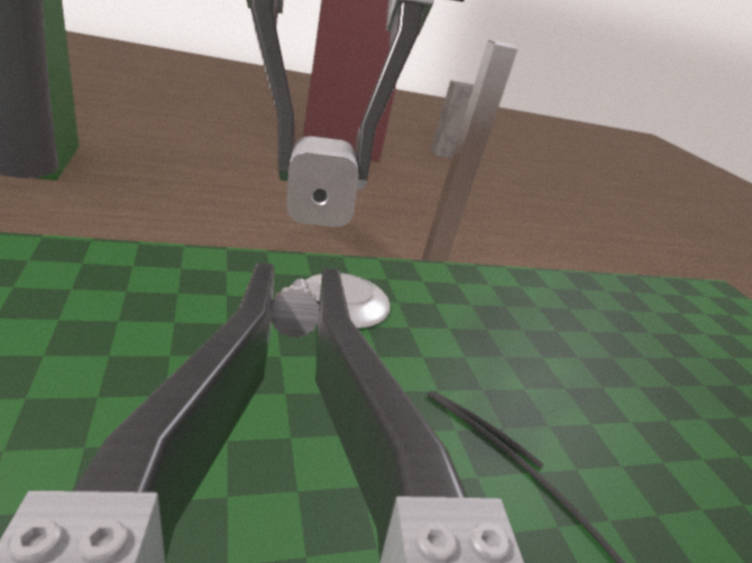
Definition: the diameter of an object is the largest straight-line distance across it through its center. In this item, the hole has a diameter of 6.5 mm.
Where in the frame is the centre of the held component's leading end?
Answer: (300, 286)
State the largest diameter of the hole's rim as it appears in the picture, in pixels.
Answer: 15 px
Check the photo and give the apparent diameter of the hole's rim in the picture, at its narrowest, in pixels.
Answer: 14 px
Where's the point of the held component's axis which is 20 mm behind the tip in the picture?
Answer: (298, 297)
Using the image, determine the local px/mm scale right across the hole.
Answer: 2.3
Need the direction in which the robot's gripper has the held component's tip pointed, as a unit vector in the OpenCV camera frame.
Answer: [-0.10, -0.21, 0.97]
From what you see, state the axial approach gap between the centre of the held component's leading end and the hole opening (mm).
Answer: 52.7 mm
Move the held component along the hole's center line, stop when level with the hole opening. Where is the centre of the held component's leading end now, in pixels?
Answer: (306, 229)
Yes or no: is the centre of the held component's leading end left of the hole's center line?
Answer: Yes
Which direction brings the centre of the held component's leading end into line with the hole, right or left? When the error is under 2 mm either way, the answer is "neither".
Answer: Right
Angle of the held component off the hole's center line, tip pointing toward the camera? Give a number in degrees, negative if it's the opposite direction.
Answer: -19
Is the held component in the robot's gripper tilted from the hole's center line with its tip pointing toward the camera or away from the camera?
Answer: Away
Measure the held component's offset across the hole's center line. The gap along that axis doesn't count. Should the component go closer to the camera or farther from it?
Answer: Closer
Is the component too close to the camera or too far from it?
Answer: Too far
